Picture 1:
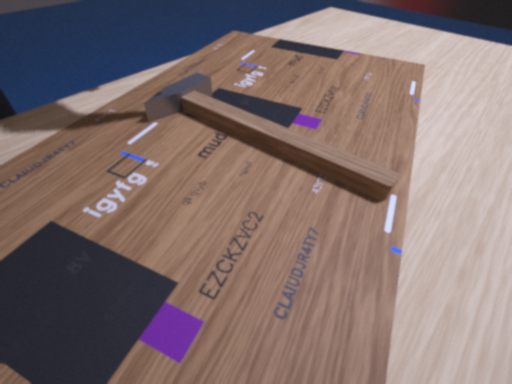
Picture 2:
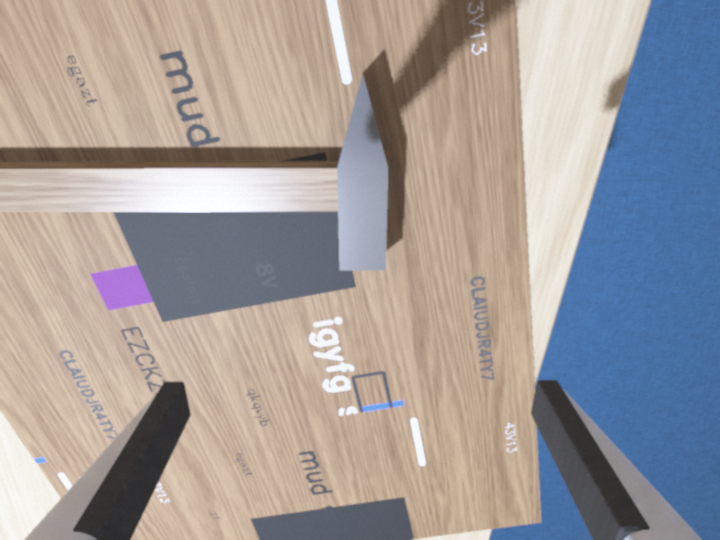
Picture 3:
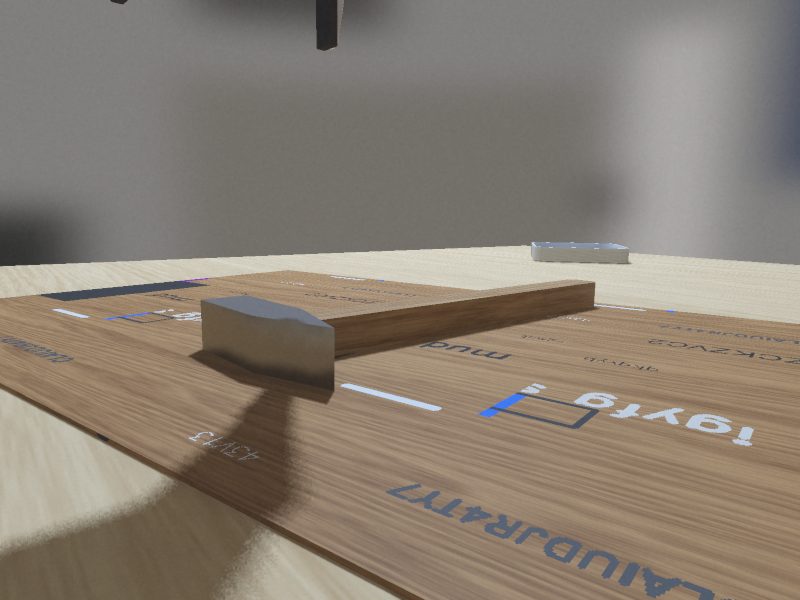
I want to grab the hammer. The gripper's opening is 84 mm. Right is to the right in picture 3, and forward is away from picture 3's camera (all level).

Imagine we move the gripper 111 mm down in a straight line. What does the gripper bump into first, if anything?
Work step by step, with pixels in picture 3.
Path of the gripper's tip: (236, 26) to (244, 292)
Height above the table: 138 mm to 27 mm
Nothing is in the way.
Answer: Nothing
